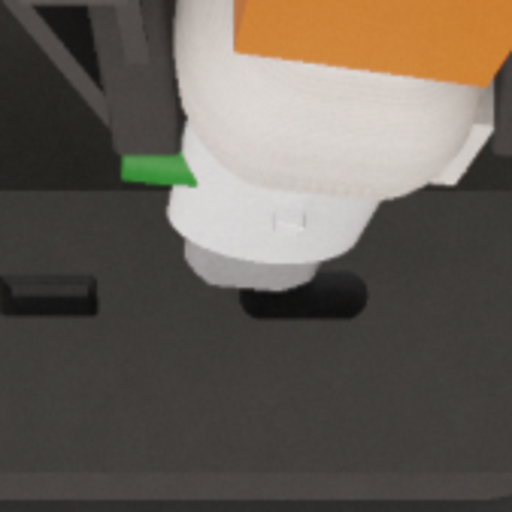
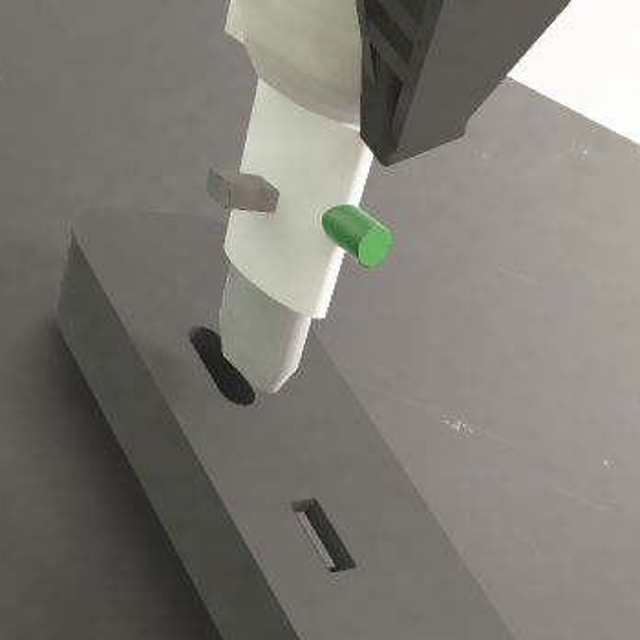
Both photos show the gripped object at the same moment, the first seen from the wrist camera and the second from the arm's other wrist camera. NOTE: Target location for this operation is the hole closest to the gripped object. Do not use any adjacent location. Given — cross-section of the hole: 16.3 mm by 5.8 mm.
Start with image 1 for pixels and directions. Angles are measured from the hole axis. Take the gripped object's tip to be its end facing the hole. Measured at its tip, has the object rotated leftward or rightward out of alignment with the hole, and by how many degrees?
Leftward, 14°
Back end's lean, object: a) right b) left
a
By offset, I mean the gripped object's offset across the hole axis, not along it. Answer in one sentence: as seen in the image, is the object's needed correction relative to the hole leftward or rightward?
Its needed correction is rightward.
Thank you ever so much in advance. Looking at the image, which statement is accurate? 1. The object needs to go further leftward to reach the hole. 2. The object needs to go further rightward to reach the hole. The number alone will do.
2
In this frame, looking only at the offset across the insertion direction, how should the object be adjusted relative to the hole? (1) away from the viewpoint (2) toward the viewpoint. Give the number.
2
